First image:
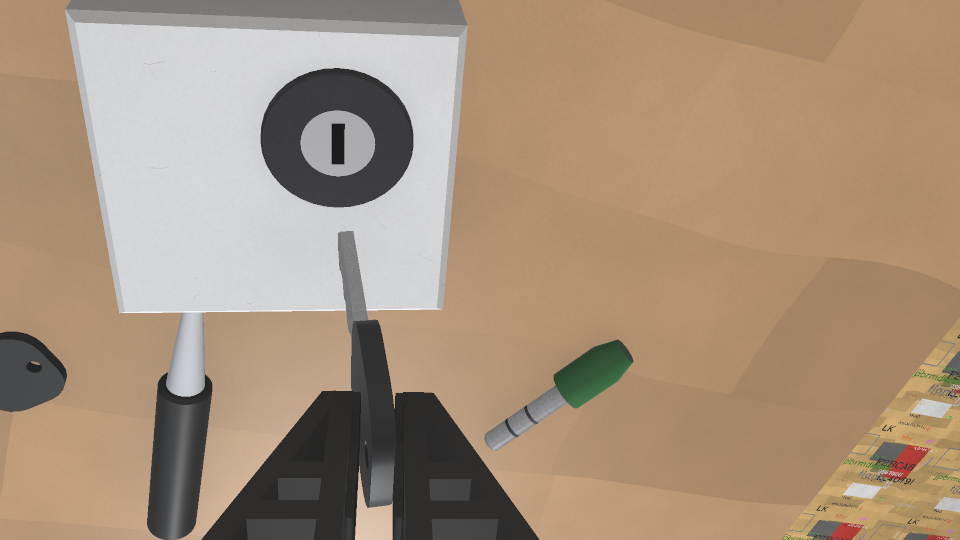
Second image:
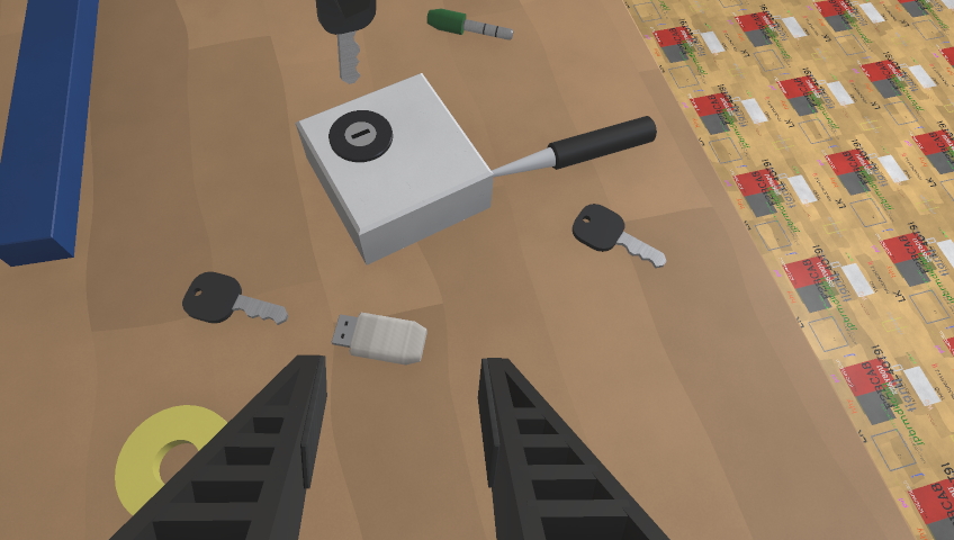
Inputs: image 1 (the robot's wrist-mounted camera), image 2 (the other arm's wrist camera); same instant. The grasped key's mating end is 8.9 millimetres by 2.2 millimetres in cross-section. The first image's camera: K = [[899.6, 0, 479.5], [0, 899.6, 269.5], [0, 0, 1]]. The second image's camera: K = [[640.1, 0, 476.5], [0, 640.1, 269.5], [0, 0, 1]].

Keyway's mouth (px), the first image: [338, 144]
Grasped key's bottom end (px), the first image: [344, 238]
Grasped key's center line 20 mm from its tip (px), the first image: [357, 324]
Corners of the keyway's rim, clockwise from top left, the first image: [331, 123], [344, 123], [344, 164], [331, 164]
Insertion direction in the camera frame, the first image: [-0.13, -0.59, 0.80]
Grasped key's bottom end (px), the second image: [350, 82]
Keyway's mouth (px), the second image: [360, 133]
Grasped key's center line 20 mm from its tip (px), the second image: [348, 41]
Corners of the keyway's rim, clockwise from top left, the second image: [350, 135], [368, 128], [370, 132], [352, 139]
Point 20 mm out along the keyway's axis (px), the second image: [354, 105]
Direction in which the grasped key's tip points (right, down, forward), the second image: [-0.11, 0.59, 0.80]
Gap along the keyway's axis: 34 mm
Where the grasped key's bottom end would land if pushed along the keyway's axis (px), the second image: [360, 132]
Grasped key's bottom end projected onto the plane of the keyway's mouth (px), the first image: [342, 146]

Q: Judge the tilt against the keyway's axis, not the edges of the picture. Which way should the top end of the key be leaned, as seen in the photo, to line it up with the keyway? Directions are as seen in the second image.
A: Left

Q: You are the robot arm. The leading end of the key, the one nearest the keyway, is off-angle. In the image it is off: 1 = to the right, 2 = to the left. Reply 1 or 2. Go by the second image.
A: 2

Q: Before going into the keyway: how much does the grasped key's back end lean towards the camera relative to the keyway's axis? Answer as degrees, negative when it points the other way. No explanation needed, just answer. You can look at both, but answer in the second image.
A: -7

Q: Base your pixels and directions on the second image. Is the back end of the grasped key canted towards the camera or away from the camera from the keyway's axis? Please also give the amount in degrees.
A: 7 degrees away

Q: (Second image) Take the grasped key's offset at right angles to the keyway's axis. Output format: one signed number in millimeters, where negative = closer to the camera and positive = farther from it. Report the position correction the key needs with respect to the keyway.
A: -1

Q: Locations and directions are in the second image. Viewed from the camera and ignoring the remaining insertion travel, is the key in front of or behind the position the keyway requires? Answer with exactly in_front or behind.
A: behind
